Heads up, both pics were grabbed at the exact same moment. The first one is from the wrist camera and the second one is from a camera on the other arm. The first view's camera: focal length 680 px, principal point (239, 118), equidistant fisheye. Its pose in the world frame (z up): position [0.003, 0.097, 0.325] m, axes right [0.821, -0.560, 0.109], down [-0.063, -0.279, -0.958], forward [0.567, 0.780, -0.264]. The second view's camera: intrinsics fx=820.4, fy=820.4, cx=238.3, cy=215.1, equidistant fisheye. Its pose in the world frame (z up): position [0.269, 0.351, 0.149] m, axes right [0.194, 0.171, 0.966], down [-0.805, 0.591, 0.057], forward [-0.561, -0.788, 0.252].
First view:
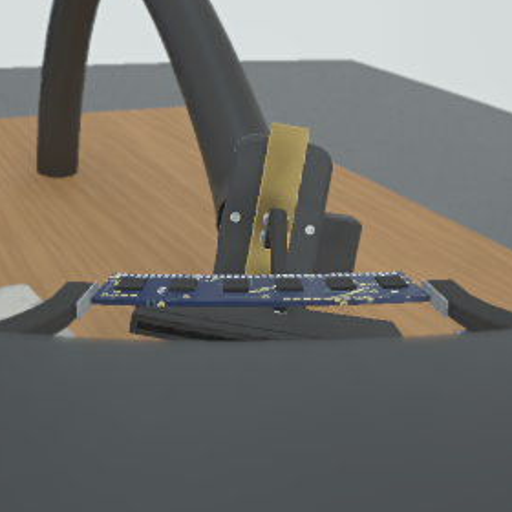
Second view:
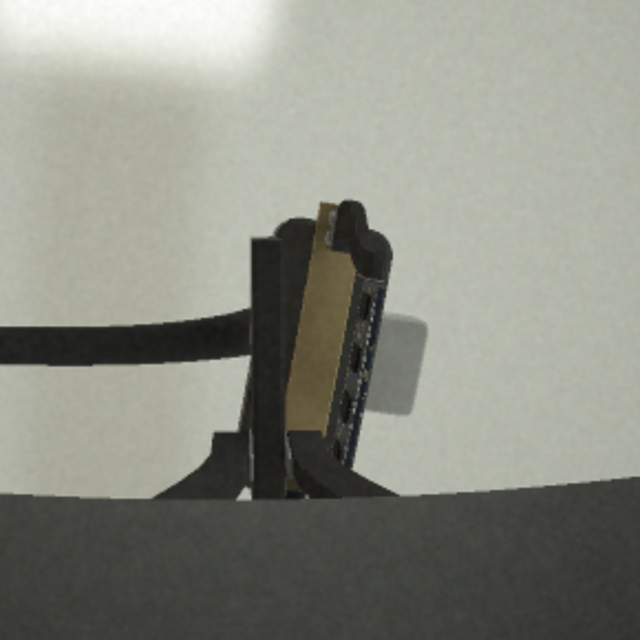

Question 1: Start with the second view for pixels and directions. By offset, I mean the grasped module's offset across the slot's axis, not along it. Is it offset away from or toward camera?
Away
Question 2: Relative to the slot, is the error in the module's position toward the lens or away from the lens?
Away from the lens
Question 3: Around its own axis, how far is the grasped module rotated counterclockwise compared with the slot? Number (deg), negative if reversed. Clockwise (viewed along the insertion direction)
10.1
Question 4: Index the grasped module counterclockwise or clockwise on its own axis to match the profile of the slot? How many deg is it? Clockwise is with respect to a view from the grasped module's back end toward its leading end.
clockwise, 10.1°
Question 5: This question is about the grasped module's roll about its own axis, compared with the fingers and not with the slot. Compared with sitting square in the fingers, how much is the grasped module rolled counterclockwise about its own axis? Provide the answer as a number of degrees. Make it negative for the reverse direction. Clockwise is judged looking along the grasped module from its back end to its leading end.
0.0
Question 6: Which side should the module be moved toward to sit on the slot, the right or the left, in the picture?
left
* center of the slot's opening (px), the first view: (276, 349)
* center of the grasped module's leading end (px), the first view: (258, 277)
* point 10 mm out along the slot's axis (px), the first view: (278, 360)
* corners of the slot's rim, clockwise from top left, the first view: (141, 321), (408, 362), (406, 369), (140, 329)
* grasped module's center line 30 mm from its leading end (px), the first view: (261, 302)
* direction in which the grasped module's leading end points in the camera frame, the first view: [0.00, 0.02, 1.00]
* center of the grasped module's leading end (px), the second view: (350, 449)
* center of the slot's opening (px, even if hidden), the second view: (264, 417)
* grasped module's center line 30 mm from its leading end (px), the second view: (340, 422)
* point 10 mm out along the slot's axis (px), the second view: (263, 408)
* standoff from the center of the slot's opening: 3 mm
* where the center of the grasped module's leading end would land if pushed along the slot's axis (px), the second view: (352, 453)
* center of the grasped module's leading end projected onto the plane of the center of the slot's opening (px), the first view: (257, 274)
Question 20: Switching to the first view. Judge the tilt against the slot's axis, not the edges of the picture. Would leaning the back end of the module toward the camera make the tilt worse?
Yes
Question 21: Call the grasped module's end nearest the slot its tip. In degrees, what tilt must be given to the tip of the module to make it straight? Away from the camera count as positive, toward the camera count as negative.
-1.7°
